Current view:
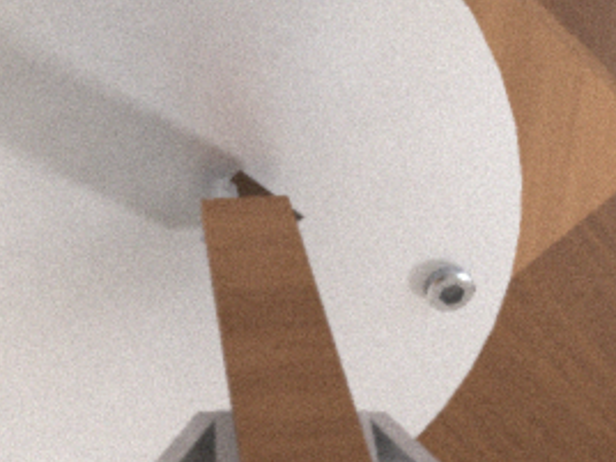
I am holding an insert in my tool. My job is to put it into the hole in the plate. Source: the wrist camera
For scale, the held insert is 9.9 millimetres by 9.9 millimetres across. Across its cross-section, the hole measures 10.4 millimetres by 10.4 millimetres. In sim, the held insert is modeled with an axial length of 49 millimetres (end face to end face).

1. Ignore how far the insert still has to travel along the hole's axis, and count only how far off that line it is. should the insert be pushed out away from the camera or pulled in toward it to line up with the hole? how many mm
pushed out away from the camera, 1 mm
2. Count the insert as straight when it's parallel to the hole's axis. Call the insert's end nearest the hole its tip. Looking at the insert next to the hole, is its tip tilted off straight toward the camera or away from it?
Its tip is tilted off away from the camera.
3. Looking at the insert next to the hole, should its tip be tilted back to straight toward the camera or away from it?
Its tip should be tilted back toward the camera.
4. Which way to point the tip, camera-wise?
Toward the camera.
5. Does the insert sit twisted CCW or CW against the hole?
It sits twisted 42° CCW.
